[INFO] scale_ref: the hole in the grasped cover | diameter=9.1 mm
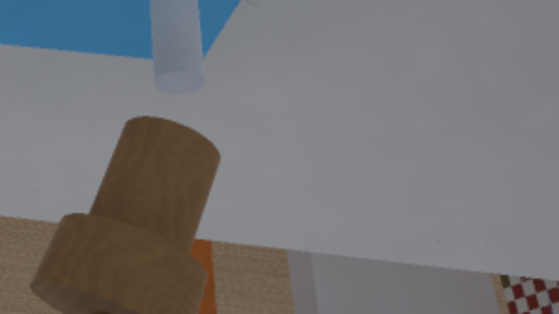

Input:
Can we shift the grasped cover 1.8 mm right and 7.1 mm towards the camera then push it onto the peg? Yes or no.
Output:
No. That move goes the wrong way. Tilt the grasped cover's rear end 21.6° right, pivoting on its leading end. Shift the grasped cover 1.8 mm right and 7.1 mm away from the camera. Then push it straight on.
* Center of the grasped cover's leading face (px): (172, 142)
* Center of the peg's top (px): (179, 83)
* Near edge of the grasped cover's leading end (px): (170, 119)
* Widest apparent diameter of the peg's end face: 50 px
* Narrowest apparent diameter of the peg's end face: 24 px
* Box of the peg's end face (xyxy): [154, 71, 204, 94]
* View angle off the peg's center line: 62.0°
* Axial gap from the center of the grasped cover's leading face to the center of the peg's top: 14.0 mm
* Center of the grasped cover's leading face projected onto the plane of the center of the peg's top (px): (167, 63)
